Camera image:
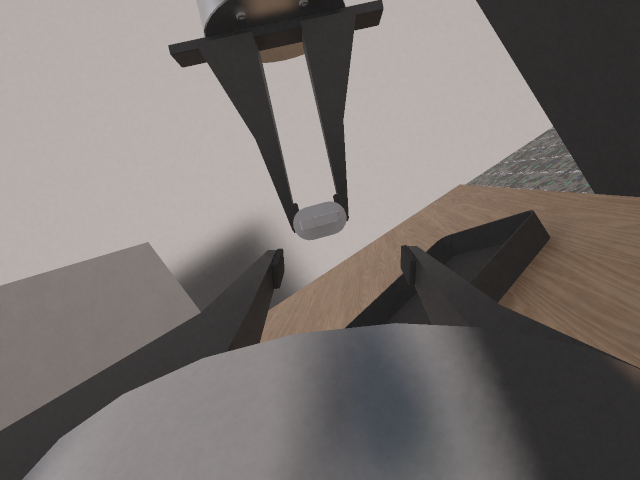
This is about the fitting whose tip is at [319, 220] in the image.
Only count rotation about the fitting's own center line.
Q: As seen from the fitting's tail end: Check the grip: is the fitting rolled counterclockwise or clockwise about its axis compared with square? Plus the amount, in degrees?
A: 2.6° clockwise

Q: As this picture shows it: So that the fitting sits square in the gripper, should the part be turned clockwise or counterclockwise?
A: clockwise
